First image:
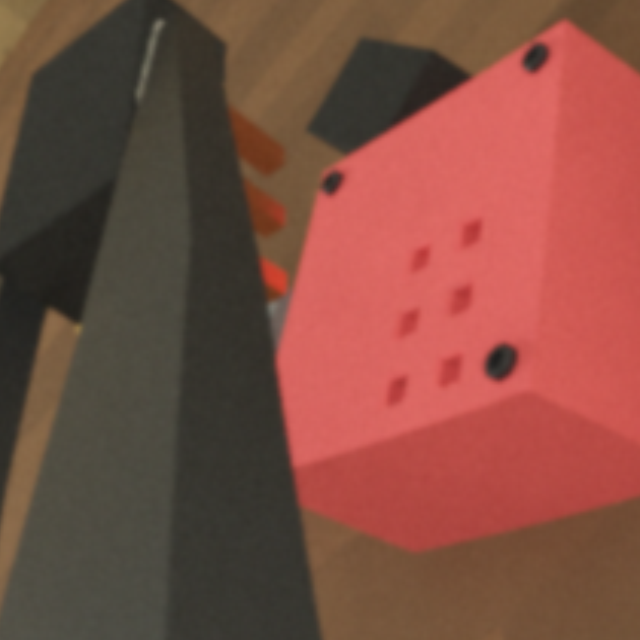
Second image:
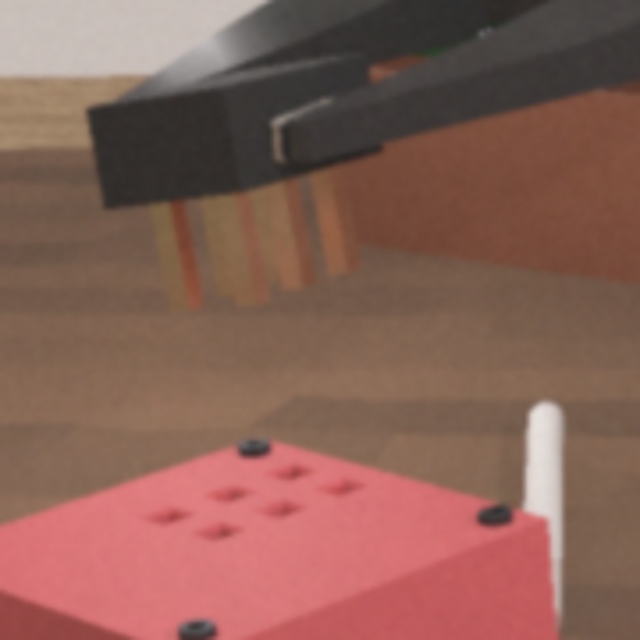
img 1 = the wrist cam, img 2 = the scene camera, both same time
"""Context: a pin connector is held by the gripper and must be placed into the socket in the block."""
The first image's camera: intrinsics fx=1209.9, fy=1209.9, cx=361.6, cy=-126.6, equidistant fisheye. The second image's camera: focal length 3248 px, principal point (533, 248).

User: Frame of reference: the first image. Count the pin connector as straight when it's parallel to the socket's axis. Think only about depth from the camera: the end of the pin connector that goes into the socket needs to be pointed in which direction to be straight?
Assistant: Toward the camera

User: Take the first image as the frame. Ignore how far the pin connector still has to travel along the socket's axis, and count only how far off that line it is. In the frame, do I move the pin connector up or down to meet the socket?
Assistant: up

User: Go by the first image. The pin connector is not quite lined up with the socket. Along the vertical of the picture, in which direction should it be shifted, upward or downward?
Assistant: Upward

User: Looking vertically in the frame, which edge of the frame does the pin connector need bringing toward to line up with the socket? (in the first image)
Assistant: The top edge

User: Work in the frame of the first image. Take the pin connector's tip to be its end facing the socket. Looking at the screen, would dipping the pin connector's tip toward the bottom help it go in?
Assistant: No

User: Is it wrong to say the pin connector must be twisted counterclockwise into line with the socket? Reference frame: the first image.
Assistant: Yes
